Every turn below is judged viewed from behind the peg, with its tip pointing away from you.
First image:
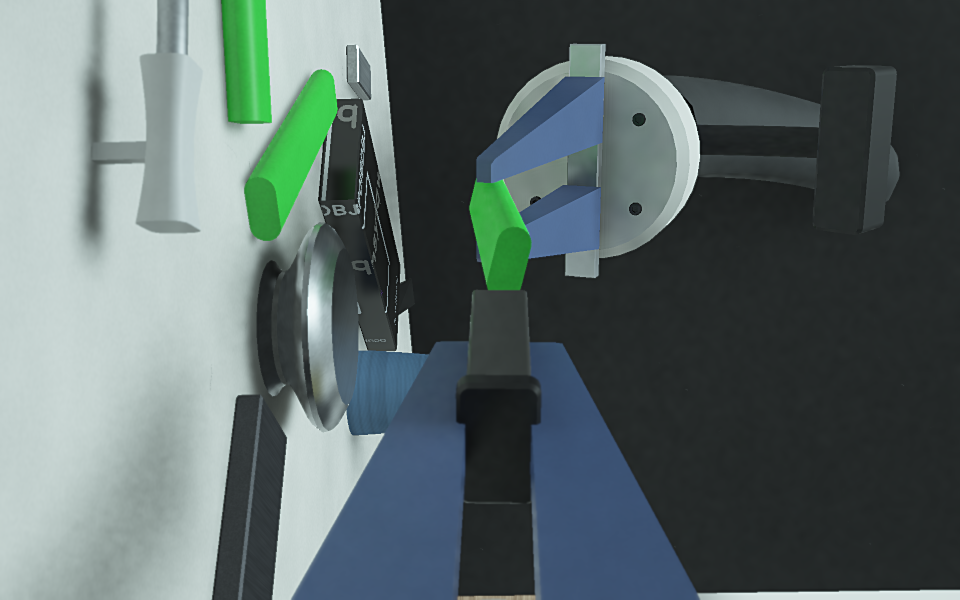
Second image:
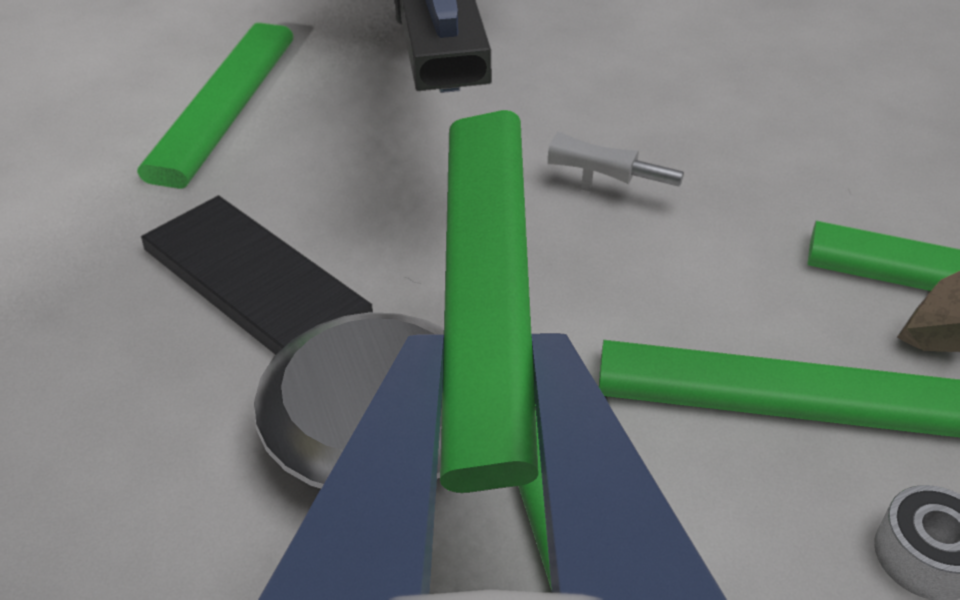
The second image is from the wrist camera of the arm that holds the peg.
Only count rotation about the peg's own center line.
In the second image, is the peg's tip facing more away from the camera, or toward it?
Away
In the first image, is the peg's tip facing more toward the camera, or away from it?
Toward
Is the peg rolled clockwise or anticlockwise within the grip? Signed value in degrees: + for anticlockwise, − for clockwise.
14
